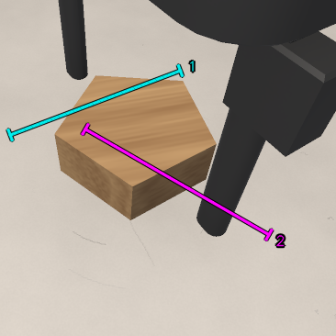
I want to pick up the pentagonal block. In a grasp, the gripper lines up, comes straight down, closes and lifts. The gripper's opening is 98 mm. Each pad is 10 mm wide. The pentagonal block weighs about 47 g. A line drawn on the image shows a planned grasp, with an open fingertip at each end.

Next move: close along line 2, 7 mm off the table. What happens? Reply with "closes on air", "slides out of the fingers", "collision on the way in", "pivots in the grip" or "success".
collision on the way in
